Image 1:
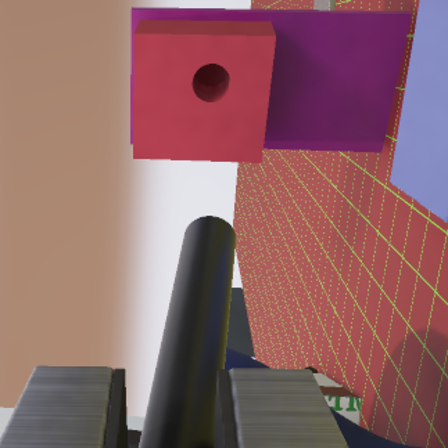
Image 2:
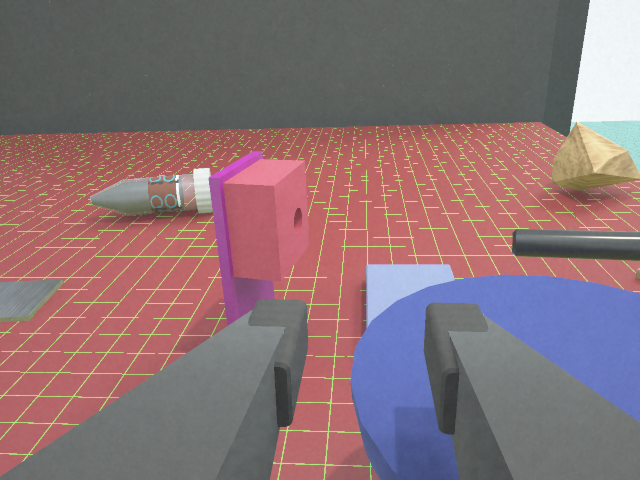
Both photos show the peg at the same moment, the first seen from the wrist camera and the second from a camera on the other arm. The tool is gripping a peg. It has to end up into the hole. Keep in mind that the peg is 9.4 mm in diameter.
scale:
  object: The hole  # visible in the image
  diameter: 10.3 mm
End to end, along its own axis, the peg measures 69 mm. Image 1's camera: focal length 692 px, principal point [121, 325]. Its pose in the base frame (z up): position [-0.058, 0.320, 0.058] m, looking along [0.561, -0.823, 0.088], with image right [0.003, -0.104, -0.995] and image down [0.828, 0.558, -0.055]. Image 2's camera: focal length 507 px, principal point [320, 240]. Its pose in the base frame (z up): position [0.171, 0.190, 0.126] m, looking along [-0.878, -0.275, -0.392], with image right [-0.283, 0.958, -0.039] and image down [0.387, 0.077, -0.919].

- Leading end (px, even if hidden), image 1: [210, 236]
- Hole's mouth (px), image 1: [211, 83]
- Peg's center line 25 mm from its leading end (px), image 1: [198, 315]
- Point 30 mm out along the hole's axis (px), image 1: [211, 117]
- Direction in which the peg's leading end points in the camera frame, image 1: [0.18, -0.59, 0.78]
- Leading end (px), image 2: [512, 242]
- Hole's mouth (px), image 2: [298, 220]
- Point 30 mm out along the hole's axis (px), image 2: [372, 225]
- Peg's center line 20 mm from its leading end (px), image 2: [577, 244]
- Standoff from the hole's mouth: 80 mm
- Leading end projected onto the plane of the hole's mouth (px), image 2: [292, 226]
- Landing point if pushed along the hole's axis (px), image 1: [209, 106]

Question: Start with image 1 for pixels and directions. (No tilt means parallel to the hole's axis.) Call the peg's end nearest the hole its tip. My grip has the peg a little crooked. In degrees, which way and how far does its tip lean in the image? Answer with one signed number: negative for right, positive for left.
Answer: -4°

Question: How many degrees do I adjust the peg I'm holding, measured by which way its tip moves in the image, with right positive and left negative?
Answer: -4°

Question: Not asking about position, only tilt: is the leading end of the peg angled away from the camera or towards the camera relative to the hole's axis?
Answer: Towards

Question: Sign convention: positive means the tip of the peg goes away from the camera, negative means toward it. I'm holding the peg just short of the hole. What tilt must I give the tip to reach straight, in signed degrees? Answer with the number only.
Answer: 3

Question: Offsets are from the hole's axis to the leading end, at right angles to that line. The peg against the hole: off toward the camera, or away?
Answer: away

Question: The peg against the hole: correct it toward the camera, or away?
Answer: toward the camera
